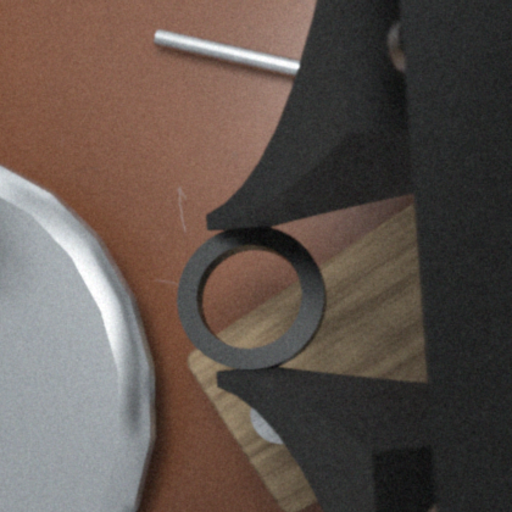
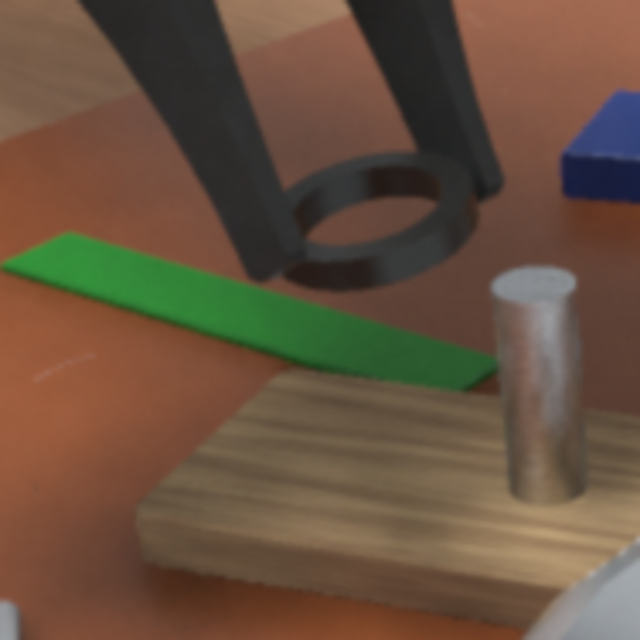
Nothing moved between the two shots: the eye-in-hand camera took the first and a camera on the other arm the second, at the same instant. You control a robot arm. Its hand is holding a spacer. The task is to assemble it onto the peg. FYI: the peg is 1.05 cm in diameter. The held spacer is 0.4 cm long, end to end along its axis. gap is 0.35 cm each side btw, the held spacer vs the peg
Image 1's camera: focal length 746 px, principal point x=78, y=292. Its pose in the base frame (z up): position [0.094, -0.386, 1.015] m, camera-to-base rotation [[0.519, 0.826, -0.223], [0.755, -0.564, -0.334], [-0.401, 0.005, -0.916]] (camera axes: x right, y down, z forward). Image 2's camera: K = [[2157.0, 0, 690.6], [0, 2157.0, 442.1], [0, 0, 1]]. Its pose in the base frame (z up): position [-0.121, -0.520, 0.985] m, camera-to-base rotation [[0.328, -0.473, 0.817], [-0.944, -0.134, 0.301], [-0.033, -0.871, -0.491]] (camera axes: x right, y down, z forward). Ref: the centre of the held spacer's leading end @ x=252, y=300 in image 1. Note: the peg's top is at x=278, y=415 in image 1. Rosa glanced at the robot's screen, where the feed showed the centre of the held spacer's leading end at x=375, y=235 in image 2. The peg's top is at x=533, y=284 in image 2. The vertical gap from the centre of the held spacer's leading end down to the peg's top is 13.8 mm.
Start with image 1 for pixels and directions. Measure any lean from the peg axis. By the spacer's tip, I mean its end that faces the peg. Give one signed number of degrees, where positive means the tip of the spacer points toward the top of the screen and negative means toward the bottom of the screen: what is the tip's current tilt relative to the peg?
-10

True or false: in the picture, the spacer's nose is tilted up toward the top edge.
False

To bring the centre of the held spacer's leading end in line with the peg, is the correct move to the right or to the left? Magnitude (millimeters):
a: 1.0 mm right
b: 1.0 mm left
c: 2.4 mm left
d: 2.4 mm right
d

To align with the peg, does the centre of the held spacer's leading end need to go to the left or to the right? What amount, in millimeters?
2.4 mm right

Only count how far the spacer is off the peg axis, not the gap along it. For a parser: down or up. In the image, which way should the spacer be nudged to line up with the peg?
down

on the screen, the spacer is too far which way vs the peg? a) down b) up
b
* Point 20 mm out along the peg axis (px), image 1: x=259, y=434
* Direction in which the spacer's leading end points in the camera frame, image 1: [0.41, 0.16, 0.90]
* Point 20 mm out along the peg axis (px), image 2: x=522, y=133
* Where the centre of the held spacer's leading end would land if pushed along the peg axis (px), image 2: x=388, y=342
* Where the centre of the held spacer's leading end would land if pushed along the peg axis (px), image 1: x=266, y=299

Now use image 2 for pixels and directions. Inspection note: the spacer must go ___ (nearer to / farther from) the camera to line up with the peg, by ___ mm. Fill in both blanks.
Farther from, 12.7 mm

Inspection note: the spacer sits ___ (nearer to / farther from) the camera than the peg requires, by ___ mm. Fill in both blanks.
Nearer to, 12.7 mm
